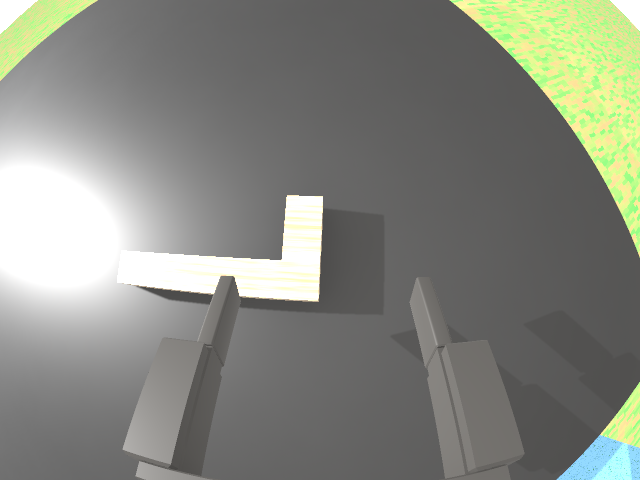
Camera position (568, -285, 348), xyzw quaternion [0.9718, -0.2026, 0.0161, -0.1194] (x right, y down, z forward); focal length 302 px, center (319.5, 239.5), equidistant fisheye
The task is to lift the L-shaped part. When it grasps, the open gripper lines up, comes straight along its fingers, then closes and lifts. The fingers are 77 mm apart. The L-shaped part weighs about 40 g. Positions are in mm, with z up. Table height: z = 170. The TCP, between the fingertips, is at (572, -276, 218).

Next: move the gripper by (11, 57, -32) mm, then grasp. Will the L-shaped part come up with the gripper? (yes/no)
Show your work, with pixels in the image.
Open fingertips: (238, 196) and (369, 196)
Their height above the table: 16 mm
Way in: clear.
The fingers overlap it by 13 mm from their tips.
Width at the pads: 20 mm
Once gripped, the pads press on it head-on.
Weight: about 40 g
Center of mass: (231, 266)
The pads can hold that.
Answer: yes
